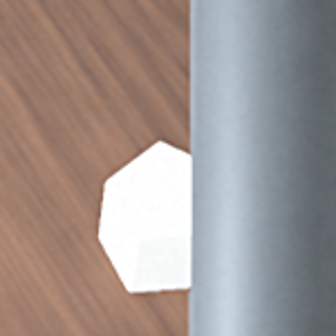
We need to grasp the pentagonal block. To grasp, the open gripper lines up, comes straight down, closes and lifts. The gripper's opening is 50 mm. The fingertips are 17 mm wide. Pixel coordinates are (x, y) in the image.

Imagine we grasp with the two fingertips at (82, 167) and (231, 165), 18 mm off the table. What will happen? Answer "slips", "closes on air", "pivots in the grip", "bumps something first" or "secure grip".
slips
